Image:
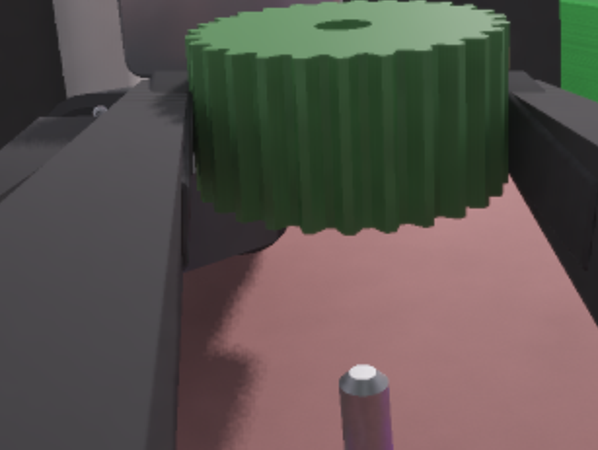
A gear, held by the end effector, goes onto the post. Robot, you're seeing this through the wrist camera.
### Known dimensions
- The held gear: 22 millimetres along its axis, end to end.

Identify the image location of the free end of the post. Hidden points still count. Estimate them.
[362, 372]

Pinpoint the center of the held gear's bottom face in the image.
[348, 177]

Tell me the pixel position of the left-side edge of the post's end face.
[349, 372]

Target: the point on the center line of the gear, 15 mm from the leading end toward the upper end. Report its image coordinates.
[344, 73]

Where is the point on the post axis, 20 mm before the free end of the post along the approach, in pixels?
[353, 250]

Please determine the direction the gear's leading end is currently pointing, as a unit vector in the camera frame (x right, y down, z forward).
[0.07, 0.96, 0.25]

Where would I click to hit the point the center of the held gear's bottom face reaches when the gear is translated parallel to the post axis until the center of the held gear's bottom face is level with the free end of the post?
[363, 377]

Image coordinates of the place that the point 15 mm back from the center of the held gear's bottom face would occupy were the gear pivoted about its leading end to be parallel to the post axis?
[340, 74]

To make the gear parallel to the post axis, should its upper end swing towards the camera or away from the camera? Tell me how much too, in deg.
1 degree towards

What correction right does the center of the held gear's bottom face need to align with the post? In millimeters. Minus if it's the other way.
0

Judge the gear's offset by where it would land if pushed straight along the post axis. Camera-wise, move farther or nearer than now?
Farther

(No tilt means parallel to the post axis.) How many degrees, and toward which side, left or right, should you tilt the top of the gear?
2 degrees, left

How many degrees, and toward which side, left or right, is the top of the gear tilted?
2 degrees, right
